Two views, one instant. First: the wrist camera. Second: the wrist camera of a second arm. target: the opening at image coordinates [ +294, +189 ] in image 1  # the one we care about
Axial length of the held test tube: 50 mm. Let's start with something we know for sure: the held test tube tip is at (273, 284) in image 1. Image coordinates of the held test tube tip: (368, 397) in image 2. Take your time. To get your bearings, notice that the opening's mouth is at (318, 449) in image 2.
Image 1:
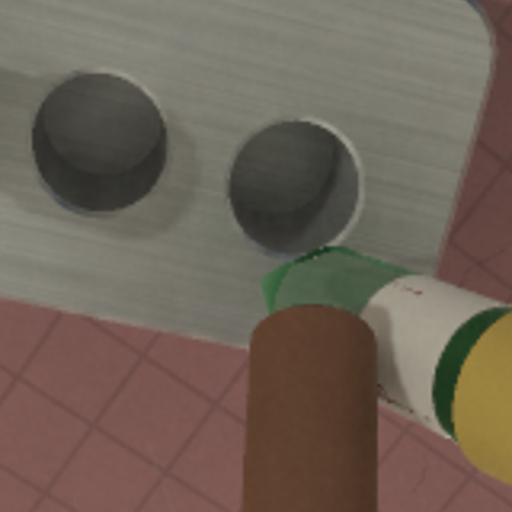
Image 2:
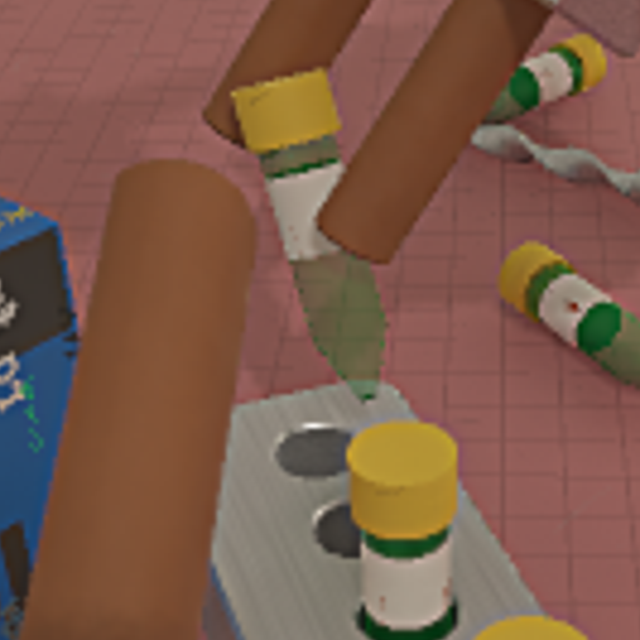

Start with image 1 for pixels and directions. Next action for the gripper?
Swing the held test tube's rear end 24° to the left, pivoting on its tip. Move the held test tube 3 mm to the right and 8 mm toward the top of the picture. Then push it straight in.
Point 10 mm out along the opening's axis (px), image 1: (305, 209)
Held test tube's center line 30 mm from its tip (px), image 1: (446, 358)
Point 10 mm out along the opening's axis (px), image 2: (314, 397)
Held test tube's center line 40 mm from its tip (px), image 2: (296, 145)
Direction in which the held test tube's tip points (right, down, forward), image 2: [0.23, 0.93, 0.30]
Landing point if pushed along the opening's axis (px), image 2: (370, 442)
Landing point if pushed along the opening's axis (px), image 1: (265, 264)
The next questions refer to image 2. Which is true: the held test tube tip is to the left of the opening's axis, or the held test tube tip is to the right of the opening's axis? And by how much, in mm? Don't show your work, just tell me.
Right, 8 mm
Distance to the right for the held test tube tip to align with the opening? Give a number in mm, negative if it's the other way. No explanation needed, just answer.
-8
